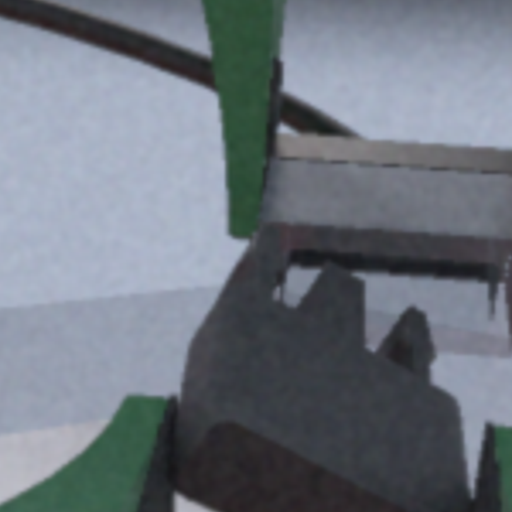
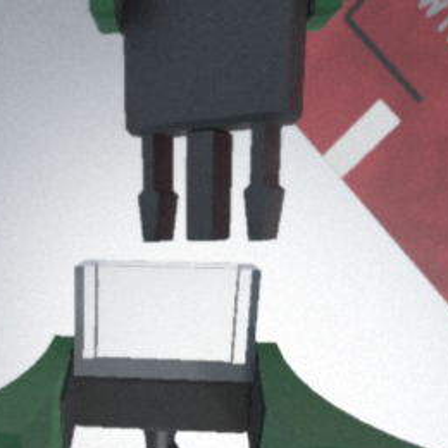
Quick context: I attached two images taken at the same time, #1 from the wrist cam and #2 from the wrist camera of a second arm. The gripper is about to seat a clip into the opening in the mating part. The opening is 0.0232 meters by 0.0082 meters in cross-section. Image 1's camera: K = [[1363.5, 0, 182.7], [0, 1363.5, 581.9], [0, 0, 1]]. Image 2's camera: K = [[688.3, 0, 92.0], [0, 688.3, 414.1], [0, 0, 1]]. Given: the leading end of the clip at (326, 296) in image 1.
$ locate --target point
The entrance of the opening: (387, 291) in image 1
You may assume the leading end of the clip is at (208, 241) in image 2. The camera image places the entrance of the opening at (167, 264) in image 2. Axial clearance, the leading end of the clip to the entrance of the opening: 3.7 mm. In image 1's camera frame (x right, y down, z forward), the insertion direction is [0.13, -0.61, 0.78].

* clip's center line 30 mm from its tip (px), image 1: (323, 455)
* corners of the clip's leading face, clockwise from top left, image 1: (262, 221), (427, 313), (387, 366), (226, 279)
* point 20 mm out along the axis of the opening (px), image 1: (383, 383)
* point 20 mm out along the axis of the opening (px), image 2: (172, 133)
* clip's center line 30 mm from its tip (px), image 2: (211, 34)
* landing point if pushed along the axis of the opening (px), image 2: (206, 265)
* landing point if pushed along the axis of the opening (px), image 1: (328, 280)

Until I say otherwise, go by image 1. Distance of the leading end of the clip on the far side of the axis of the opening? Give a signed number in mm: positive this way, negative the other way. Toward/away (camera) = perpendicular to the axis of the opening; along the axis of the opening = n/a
-0.8

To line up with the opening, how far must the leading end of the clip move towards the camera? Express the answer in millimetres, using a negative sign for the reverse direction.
-0.8

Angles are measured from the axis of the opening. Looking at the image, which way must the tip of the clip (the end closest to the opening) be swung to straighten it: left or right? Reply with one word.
right

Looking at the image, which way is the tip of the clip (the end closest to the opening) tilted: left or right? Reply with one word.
left

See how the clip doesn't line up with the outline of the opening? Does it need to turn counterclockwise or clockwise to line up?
counterclockwise

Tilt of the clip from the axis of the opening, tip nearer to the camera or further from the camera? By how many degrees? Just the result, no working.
nearer, 1.3°

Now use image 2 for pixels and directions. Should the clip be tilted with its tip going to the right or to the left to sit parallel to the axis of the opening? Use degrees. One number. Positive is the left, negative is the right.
2.5
